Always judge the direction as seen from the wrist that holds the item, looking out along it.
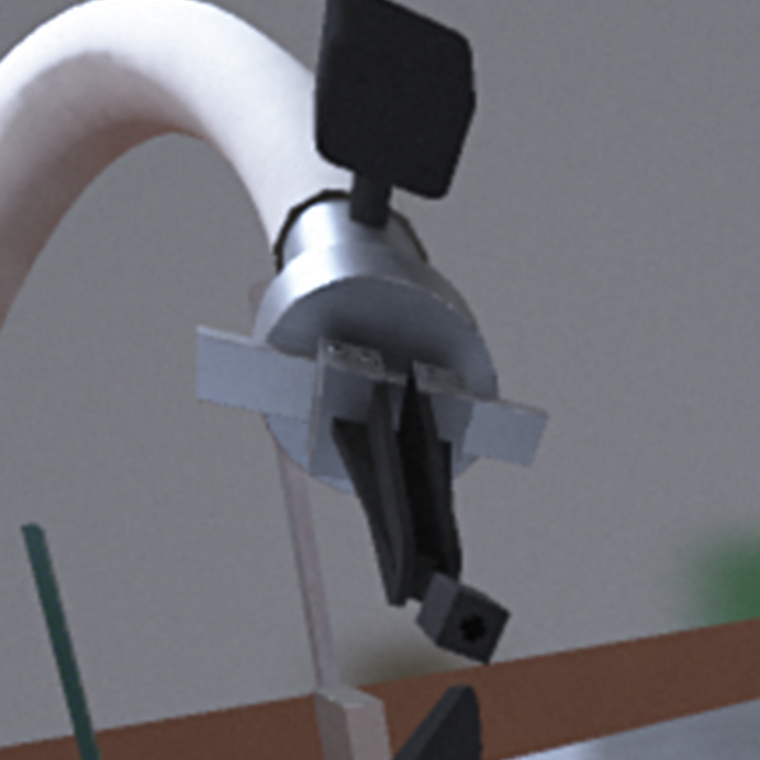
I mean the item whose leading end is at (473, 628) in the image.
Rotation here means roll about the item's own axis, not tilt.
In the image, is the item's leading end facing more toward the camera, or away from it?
toward

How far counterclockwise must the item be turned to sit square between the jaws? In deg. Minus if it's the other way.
-16

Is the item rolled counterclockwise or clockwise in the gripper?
counterclockwise
